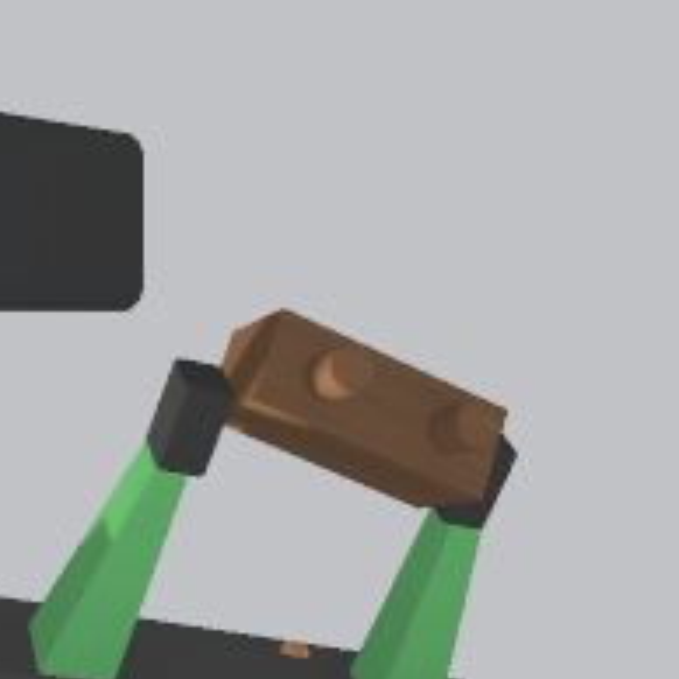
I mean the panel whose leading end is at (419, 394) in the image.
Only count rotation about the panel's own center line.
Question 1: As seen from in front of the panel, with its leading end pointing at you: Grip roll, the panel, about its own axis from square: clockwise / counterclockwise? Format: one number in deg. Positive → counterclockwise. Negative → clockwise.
-12
